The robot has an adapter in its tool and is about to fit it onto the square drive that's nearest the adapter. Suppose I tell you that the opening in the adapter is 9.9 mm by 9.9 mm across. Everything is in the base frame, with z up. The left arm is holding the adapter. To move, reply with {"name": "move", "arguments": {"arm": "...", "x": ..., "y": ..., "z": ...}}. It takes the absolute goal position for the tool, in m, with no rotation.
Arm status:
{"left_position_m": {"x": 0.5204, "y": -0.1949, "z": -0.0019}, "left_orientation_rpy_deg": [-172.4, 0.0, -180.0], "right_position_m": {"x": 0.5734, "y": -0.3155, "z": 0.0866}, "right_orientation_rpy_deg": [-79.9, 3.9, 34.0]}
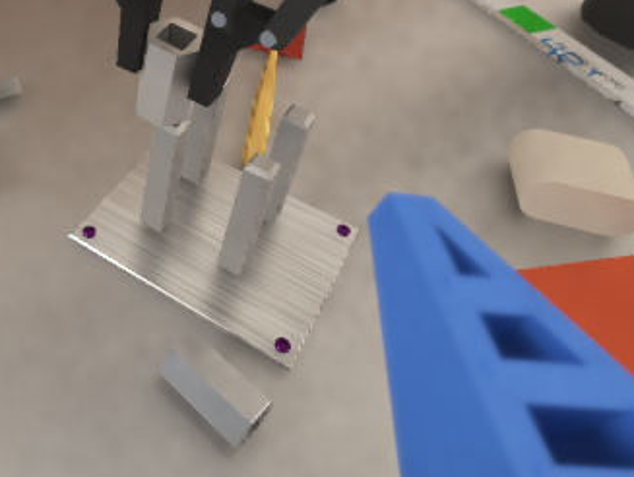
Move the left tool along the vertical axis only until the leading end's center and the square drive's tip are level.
{"name": "move", "arguments": {"arm": "left", "x": 0.5204, "y": -0.1949, "z": -0.0054}}
